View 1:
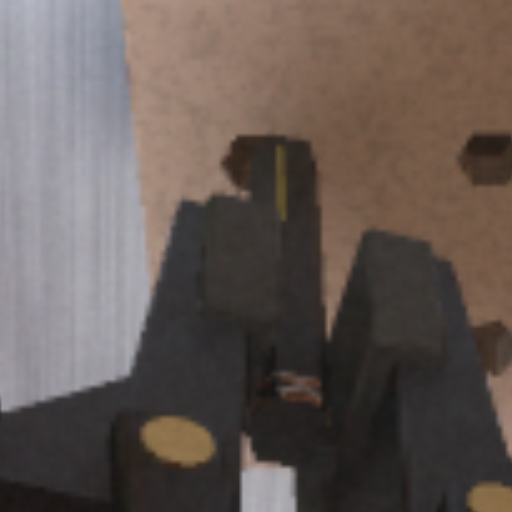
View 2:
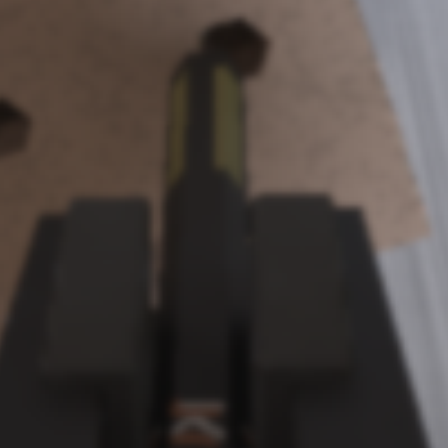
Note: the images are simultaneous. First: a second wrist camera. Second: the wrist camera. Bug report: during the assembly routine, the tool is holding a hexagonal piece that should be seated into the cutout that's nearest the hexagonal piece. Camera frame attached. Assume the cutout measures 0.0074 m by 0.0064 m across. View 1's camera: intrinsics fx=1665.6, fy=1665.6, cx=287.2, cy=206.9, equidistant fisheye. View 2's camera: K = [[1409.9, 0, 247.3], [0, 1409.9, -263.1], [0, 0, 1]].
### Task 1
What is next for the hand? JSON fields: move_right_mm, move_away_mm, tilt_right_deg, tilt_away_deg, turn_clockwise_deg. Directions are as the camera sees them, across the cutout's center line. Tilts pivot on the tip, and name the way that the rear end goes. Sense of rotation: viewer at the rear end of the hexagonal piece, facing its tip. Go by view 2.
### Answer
{"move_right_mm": 2.6, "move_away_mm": -1.6, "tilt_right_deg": 2, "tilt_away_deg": -3, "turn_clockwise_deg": -18}
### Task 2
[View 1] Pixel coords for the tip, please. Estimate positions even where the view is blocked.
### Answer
[284, 164]
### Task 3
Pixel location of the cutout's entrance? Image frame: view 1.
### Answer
[256, 164]
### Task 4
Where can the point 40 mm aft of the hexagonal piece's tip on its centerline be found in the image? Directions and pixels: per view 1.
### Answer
[286, 381]
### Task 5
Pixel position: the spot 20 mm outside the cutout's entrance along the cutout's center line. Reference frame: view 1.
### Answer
[244, 267]
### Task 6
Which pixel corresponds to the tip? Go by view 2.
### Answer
[207, 79]
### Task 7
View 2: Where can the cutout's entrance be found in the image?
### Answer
[232, 52]
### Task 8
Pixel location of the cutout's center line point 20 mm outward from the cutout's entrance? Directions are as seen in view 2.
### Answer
[243, 168]
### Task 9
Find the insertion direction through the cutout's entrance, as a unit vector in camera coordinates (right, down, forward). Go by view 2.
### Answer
[-0.05, -0.26, 0.96]
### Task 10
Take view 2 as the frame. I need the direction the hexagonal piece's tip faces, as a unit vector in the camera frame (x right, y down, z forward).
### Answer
[-0.02, -0.31, 0.95]
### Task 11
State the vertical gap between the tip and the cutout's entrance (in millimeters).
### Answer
1.8 mm
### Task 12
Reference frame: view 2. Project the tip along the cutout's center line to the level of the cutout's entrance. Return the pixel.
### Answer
[206, 70]
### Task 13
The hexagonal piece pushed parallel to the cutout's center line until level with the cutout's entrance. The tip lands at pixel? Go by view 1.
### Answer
[285, 156]
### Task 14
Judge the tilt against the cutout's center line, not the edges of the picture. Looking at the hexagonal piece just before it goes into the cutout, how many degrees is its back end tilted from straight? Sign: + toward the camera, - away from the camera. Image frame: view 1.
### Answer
+3°
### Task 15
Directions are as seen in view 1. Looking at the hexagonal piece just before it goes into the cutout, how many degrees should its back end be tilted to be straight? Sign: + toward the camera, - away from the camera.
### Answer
-3°
